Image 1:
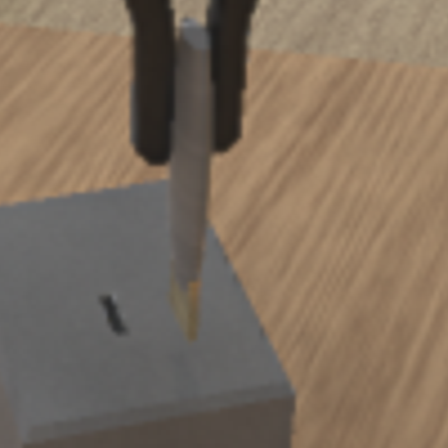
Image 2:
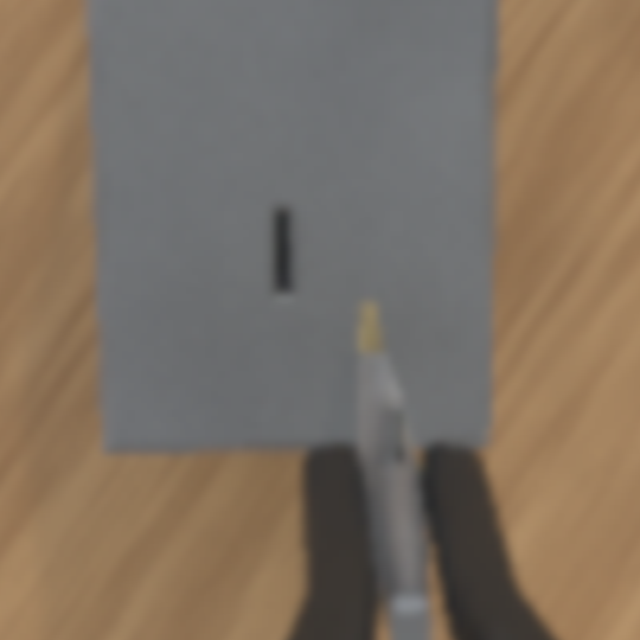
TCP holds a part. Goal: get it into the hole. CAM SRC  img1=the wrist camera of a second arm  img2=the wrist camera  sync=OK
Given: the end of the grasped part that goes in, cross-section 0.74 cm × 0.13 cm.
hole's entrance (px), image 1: (113, 313)
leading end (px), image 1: (183, 321)
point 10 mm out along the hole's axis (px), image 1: (115, 253)
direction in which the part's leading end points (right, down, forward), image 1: [0.03, 0.65, 0.76]
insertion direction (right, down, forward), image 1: [0.01, 0.72, 0.69]
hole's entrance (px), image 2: (284, 252)
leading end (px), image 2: (368, 341)
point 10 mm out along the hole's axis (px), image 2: (290, 281)
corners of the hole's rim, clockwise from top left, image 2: (275, 209), (292, 209), (293, 294), (276, 294)
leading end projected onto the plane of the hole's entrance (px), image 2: (364, 330)
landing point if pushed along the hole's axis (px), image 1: (181, 341)
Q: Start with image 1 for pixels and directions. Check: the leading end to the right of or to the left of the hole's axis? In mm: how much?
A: right, 8.8 mm
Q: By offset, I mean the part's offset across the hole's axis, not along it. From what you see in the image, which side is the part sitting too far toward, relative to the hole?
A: The right
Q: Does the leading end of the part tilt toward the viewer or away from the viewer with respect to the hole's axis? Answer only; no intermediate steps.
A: away
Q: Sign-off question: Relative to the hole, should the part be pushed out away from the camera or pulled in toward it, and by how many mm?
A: Out away from the camera, 4.8 mm
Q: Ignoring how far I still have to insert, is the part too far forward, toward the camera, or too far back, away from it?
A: It's too far forward.
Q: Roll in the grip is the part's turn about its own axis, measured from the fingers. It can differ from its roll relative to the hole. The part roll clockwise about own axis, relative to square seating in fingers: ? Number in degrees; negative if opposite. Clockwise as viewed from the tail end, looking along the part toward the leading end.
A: -2
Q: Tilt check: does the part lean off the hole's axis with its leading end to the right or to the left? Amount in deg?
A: right, 1°
